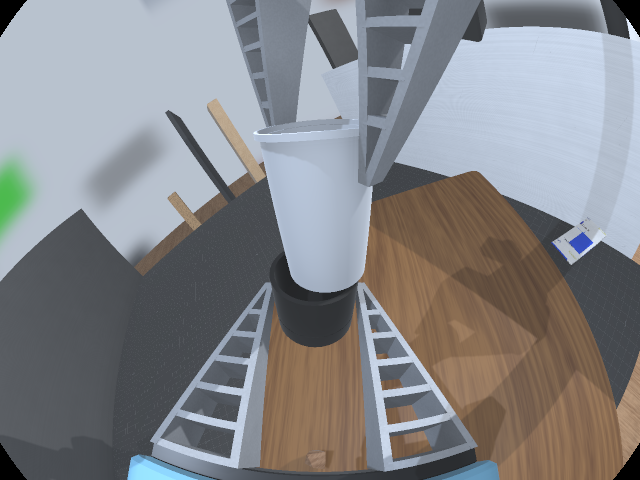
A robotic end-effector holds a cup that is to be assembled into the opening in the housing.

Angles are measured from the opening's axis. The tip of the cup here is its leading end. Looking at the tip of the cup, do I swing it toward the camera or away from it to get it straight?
Away
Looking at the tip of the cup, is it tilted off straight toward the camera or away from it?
Toward
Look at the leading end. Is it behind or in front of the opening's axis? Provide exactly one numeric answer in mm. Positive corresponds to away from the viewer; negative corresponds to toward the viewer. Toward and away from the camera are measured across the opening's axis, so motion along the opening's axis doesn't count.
1
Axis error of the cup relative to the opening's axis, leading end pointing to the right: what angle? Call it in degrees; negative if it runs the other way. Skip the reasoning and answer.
4
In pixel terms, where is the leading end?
(327, 265)
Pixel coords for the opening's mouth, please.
(314, 269)
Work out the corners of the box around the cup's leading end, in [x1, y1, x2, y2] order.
[290, 244, 364, 292]
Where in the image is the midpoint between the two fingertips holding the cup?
(319, 161)
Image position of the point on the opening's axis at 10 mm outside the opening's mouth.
(313, 251)
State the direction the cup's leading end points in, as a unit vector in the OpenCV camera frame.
[0.07, 0.83, 0.55]
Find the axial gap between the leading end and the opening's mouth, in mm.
2 mm
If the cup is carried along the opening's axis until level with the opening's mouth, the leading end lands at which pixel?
(327, 268)
